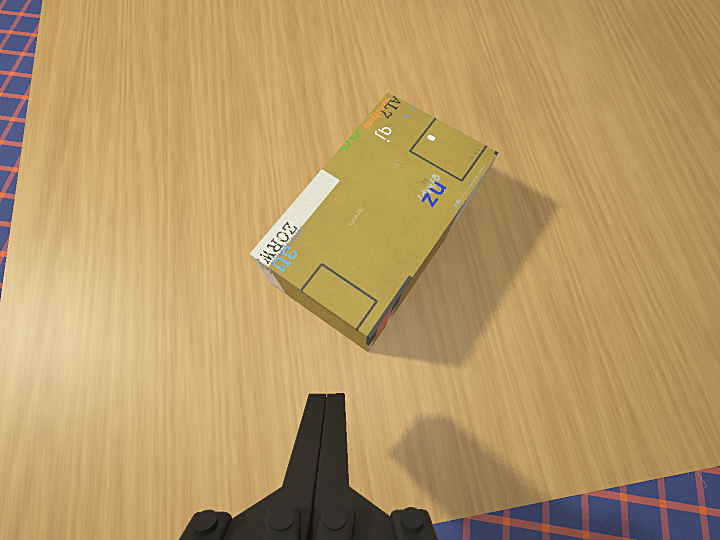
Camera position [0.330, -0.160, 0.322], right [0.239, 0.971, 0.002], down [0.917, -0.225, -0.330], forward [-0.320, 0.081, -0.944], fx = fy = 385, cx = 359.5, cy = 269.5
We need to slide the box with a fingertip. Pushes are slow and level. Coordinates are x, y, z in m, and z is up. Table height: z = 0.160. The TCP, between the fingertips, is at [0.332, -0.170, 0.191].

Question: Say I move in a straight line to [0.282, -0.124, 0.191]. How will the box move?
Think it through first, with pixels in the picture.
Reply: The push goes from [327, 419] to [421, 246].
In the picture, it goes mostly up.
The center of mass is at [377, 222]. Projected to the push's height, it's at [379, 206].
The push's line passes right of the center of mass.
Pushing up, right of the center of mass, turns it counterclockwise.
Answer: It slides, and turns counterclockwise by about 25° (seen from above).

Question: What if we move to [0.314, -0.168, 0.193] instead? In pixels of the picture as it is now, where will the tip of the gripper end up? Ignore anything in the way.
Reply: [323, 362]

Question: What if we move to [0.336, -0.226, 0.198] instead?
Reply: [135, 489]

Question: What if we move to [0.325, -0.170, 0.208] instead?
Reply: [317, 396]

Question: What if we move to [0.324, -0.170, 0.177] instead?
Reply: [326, 397]

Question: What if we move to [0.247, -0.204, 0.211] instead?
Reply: [168, 180]
